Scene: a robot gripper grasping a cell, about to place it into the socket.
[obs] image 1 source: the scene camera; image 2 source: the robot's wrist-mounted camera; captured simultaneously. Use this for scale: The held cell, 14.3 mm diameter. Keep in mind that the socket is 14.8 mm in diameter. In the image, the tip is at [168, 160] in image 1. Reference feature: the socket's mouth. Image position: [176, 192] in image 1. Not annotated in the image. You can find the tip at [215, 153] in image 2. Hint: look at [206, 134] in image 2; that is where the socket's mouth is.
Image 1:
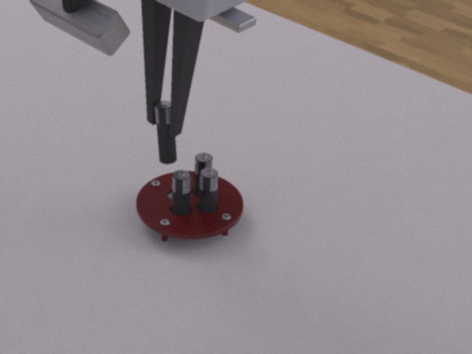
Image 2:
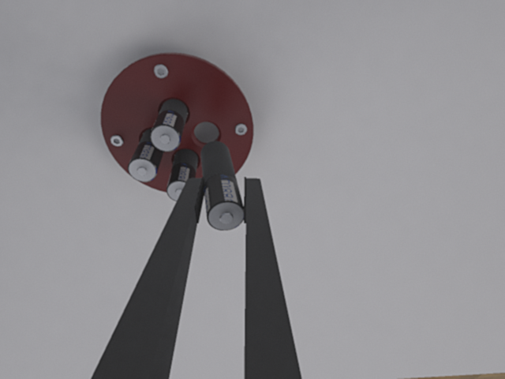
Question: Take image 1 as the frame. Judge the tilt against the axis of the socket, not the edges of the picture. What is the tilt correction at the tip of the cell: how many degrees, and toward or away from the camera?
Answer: 3.5° away from the camera
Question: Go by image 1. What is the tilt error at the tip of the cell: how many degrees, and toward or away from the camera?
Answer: 3.5° toward the camera
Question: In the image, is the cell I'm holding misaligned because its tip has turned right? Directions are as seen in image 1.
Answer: Yes
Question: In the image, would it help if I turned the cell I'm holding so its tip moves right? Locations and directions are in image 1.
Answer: No
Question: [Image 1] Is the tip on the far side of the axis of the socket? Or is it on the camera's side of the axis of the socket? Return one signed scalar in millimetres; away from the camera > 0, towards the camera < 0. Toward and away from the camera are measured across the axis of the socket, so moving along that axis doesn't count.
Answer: +0.8
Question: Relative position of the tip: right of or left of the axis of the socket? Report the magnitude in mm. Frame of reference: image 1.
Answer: 7.2 mm left
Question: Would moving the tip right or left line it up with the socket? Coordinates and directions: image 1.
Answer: right
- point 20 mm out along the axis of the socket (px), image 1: [176, 173]
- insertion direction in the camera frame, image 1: [-0.06, 0.82, 0.57]
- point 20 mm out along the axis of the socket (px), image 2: [204, 150]
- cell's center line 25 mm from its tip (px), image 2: [219, 180]
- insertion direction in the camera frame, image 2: [-0.07, -0.56, 0.82]
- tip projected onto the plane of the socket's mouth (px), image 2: [215, 127]
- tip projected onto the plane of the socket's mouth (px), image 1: [167, 192]
